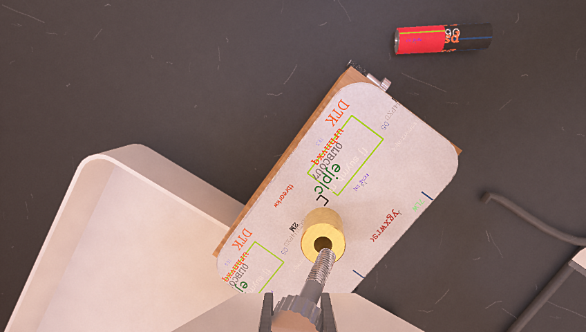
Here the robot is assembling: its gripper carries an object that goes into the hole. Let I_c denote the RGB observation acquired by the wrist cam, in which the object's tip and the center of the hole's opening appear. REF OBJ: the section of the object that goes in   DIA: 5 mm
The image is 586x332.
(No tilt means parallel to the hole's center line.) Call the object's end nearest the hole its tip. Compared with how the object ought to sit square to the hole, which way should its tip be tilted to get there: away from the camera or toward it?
Away from the camera
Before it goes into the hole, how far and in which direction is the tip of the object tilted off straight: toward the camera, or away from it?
11° toward the camera
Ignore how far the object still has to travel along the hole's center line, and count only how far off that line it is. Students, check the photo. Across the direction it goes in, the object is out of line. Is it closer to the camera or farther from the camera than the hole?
Closer
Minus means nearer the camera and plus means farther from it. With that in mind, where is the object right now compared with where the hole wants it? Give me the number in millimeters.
-6 mm
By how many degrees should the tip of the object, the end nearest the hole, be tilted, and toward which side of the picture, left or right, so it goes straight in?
16° to the left
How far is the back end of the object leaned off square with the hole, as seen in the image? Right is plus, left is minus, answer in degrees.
-16°
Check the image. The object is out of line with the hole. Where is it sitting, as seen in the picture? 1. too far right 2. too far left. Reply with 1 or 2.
1
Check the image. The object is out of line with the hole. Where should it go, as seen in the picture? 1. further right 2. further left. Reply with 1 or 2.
2
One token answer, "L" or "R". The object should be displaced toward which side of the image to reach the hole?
L
